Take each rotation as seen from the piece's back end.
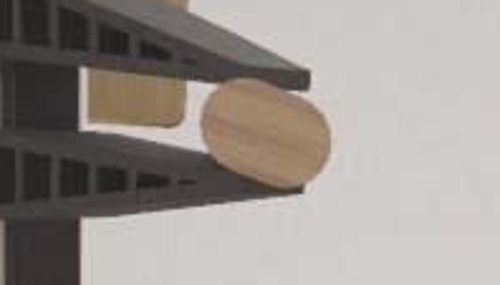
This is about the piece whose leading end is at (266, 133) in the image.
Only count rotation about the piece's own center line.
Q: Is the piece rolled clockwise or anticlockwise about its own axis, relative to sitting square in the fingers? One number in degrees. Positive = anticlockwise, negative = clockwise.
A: 16
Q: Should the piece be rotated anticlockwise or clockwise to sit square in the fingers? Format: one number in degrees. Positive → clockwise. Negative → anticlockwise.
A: 16
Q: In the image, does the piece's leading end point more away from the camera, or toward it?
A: Toward
